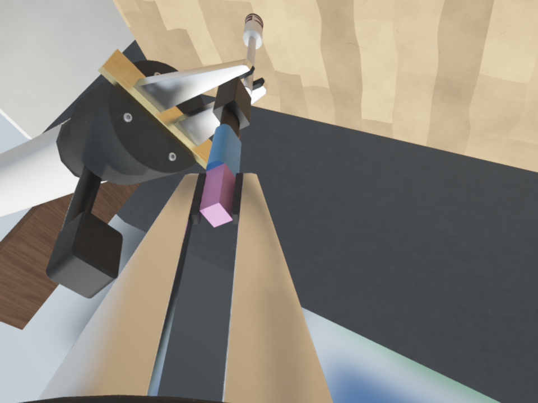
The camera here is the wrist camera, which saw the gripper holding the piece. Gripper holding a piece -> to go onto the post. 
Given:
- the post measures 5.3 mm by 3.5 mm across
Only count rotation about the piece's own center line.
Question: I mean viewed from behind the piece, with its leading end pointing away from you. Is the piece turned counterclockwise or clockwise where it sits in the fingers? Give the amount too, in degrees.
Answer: counterclockwise, 27.1°
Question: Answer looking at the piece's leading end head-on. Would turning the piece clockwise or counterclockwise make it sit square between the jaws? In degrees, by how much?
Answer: counterclockwise, 27.1°
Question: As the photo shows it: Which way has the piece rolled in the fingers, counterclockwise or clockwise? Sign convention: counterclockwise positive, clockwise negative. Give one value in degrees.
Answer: +27.1
